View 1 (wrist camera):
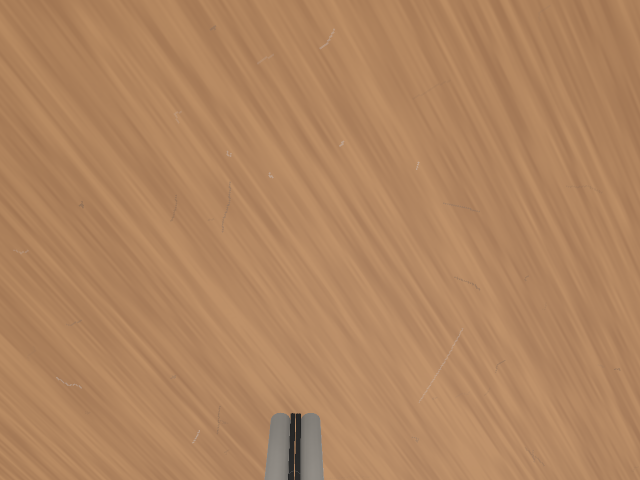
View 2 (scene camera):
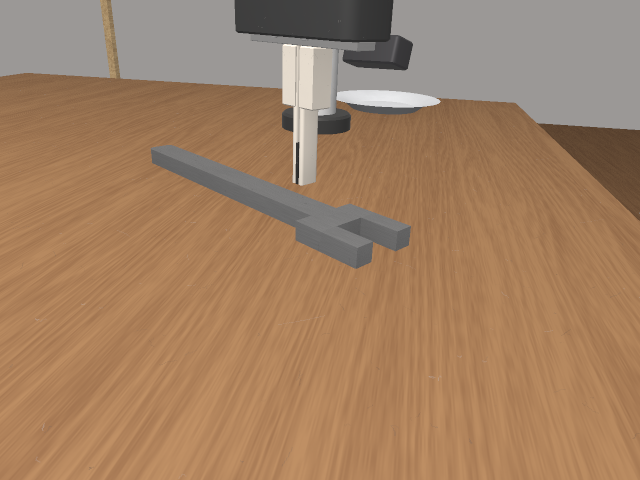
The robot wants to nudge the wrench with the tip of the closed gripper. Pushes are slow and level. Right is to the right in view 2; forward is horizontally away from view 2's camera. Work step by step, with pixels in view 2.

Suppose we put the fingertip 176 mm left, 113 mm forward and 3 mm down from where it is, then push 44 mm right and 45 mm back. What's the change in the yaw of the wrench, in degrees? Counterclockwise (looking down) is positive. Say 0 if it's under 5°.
Center of mass: (257, 193)
Path: (138, 146) to (169, 159)
The line of the push goes through the center of mass.
That leaves almost no lever to turn it.
Answer: 0
